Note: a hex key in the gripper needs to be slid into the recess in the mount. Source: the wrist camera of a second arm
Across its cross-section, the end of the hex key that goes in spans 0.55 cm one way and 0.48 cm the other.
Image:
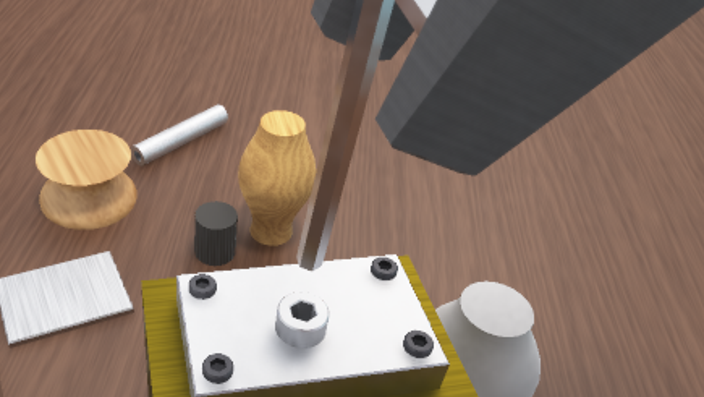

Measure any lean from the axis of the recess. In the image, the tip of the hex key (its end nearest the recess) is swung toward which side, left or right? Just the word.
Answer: left

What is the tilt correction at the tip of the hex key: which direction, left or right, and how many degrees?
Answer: Right, 3°

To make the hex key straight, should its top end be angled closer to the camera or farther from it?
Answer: It should be angled farther from the camera.

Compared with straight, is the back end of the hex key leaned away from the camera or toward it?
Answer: Toward the camera
